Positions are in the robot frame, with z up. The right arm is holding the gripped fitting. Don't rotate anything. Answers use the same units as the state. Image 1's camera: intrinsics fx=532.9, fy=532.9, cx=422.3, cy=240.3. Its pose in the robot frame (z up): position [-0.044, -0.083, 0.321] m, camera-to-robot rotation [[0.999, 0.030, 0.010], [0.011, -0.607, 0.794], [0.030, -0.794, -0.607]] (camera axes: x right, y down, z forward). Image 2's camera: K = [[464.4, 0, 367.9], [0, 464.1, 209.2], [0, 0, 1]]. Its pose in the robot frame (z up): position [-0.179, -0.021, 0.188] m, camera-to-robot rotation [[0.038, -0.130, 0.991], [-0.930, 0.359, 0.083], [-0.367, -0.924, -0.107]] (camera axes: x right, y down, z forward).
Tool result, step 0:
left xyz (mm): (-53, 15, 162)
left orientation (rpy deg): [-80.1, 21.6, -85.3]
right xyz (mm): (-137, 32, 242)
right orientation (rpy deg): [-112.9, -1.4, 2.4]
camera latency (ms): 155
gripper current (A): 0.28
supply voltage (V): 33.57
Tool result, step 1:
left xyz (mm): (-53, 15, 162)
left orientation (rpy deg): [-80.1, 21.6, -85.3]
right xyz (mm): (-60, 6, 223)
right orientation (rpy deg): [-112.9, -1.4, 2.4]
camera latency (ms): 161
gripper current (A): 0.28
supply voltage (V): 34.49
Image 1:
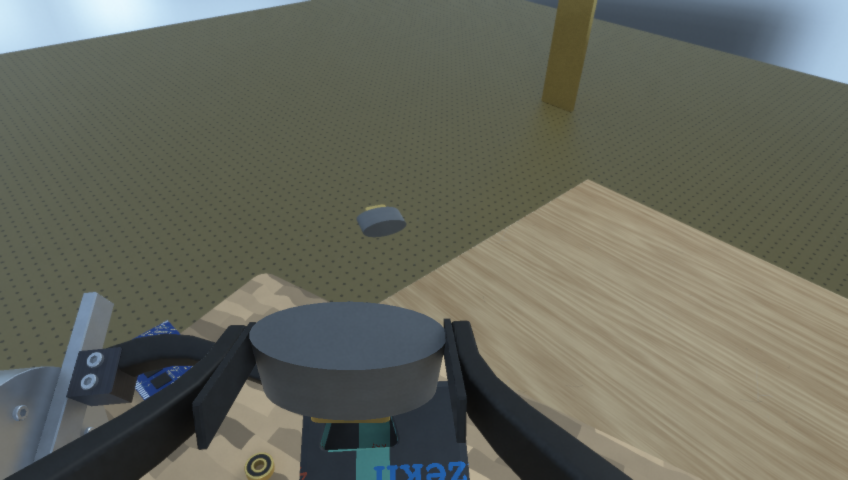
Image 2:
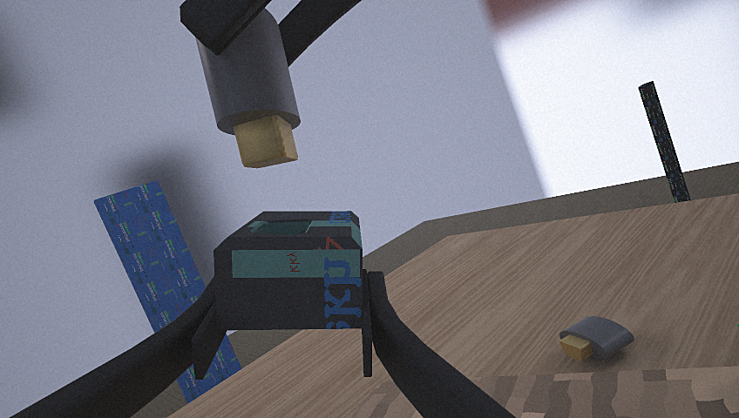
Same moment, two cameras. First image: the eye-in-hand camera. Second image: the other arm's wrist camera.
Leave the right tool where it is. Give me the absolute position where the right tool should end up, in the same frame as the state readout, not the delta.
(-60, 6, 223)
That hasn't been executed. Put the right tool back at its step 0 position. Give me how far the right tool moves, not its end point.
(-77, 26, 19)
